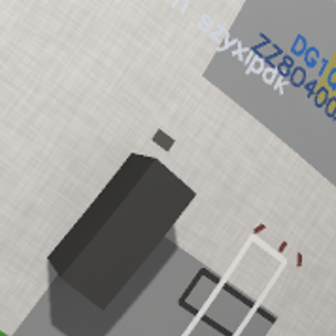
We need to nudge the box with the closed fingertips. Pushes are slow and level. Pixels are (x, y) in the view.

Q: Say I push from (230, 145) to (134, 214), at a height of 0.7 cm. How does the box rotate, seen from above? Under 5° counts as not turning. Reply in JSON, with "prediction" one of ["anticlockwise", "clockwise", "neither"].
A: {"prediction": "neither"}
